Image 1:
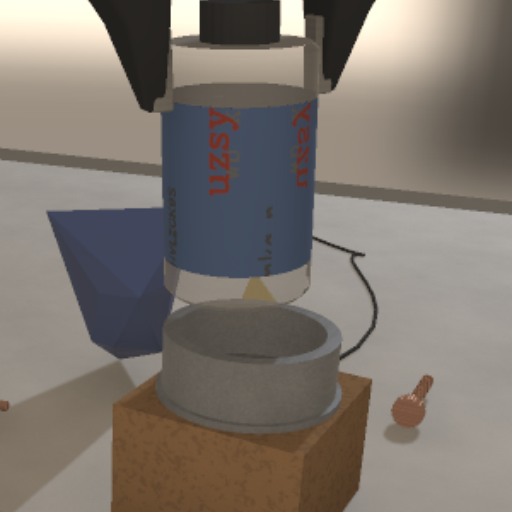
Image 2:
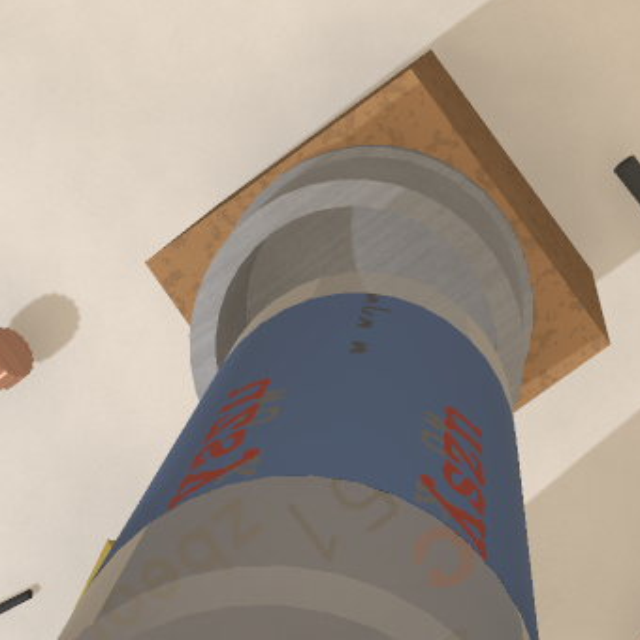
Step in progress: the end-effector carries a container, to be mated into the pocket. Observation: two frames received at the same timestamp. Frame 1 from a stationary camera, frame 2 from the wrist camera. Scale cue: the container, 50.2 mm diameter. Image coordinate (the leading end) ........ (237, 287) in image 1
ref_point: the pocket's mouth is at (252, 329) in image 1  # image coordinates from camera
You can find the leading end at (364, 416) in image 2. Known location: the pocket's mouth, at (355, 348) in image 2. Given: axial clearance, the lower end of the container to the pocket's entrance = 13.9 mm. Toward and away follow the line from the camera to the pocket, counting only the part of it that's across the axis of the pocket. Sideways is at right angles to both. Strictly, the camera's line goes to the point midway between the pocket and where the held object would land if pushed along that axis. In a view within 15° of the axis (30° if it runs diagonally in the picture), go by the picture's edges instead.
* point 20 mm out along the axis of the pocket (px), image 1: (256, 274)
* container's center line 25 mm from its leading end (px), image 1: (237, 217)
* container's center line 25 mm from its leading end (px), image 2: (346, 499)
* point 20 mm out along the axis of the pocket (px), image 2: (334, 397)
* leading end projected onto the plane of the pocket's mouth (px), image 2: (376, 380)
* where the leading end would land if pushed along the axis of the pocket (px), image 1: (234, 324)
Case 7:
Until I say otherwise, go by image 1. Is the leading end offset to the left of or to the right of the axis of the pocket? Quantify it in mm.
left, 6.3 mm
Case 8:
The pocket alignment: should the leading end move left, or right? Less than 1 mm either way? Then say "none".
right
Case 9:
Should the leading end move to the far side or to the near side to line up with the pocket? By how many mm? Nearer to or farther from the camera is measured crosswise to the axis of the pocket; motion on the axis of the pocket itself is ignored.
near side, 3.0 mm
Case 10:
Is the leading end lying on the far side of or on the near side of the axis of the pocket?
far side
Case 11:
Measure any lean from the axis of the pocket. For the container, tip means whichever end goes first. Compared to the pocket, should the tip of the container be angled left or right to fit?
Left.
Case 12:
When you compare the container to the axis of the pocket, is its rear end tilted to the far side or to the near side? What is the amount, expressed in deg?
near side, 1 degree
